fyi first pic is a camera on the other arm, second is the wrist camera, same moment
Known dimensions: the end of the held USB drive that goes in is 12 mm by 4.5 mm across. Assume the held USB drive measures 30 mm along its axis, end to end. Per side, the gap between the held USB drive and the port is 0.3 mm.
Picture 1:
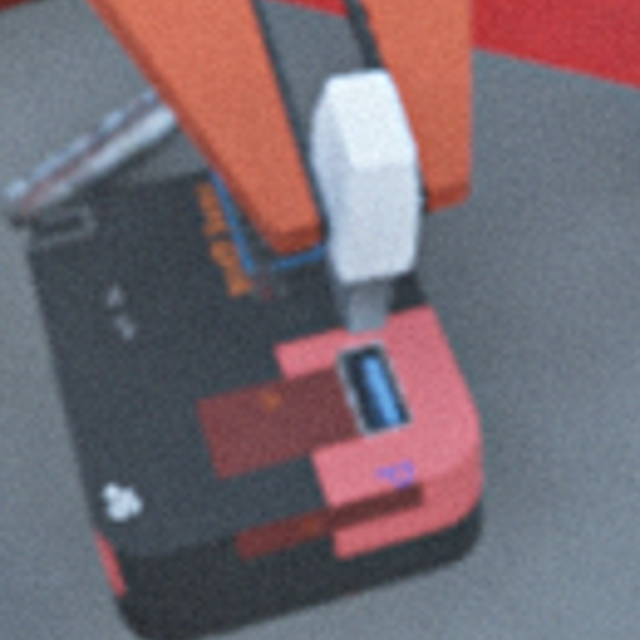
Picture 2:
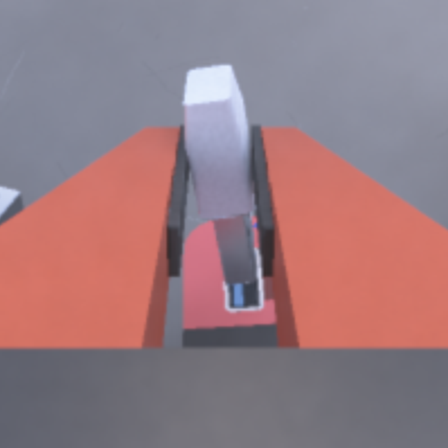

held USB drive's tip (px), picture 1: [353, 290]
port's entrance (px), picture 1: [373, 387]
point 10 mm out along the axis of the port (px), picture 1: [366, 329]
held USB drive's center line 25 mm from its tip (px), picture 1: [367, 148]
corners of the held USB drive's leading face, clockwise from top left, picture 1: [321, 251], [359, 244], [386, 330], [347, 337]
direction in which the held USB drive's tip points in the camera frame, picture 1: [-0.10, 0.59, 0.80]
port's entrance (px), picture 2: [242, 278]
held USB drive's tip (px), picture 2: [240, 259]
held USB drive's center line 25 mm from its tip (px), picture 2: [213, 112]
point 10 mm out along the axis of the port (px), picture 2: [240, 232]
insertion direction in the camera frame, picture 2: [0.05, 0.87, 0.49]
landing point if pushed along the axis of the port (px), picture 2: [243, 306]
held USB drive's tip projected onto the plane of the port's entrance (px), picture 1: [361, 349]
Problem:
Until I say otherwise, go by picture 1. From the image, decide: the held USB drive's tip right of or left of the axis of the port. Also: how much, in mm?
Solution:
left, 0.9 mm
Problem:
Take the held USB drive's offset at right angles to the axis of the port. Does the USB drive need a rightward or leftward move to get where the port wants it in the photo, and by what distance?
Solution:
Rightward, 0.9 mm
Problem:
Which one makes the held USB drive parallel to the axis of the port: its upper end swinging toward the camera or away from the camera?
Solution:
away
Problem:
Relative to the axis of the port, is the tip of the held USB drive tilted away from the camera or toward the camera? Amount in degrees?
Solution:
away, 8°
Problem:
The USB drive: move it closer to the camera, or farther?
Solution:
Closer
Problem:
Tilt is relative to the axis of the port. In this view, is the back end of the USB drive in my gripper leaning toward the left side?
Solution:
No
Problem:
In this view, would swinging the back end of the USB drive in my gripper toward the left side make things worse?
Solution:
No
